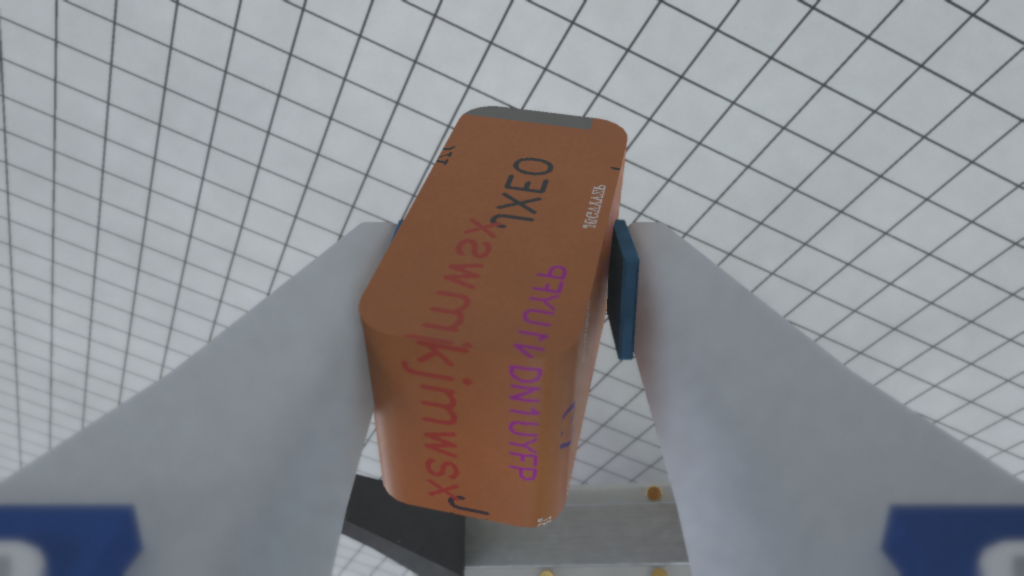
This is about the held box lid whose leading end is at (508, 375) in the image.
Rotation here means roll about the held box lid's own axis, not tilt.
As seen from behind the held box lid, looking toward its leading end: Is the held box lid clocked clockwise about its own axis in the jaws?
Yes
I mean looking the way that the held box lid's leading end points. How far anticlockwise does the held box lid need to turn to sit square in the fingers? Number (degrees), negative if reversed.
13
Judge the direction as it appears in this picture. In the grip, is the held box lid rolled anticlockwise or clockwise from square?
Clockwise
